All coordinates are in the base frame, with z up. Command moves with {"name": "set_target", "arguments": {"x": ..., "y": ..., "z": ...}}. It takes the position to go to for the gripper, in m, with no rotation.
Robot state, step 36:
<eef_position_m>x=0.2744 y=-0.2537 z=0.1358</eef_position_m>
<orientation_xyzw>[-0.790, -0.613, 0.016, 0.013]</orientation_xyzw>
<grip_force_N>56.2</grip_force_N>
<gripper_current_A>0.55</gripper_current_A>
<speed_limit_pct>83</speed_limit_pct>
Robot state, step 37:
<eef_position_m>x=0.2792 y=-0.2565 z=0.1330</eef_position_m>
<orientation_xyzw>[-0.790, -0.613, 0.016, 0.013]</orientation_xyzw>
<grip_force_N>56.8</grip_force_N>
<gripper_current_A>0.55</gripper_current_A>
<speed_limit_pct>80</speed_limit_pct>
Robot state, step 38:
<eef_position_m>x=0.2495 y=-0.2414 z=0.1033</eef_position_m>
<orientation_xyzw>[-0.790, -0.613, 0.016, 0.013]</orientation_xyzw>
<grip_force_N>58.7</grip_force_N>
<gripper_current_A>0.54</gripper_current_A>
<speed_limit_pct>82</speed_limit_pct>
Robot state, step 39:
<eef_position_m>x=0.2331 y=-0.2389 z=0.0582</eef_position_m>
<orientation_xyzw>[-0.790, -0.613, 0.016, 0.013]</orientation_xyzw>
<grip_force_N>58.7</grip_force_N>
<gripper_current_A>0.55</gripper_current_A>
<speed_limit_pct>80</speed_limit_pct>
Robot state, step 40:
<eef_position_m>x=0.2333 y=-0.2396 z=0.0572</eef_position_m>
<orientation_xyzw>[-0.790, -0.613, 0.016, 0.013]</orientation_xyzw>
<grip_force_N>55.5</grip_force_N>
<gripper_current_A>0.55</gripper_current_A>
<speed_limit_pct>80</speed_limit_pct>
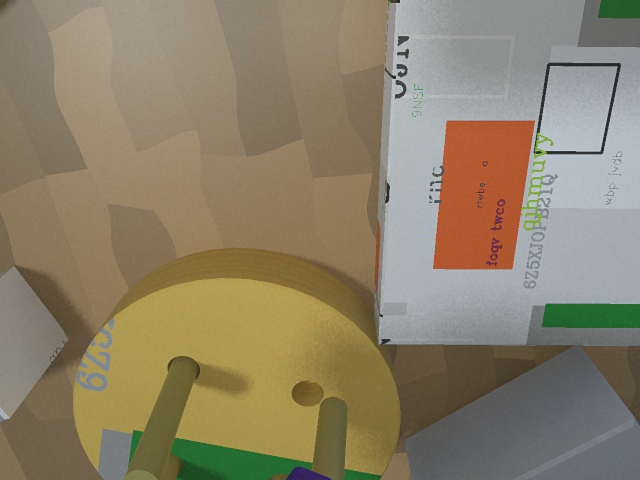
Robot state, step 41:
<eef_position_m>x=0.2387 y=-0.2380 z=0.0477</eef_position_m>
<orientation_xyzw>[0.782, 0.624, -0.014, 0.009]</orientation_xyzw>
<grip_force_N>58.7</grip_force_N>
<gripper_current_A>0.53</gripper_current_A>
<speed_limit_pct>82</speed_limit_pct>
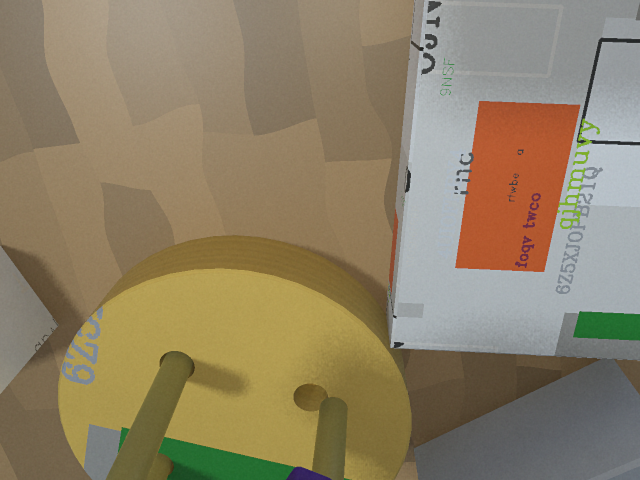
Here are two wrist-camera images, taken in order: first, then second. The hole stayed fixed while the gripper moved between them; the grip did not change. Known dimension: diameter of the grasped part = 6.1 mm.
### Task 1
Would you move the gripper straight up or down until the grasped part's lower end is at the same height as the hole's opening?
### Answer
{"name": "set_target", "arguments": {"x": 0.2387, "y": -0.2380, "z": 0.0474}}
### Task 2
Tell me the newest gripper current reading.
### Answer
0.53 A
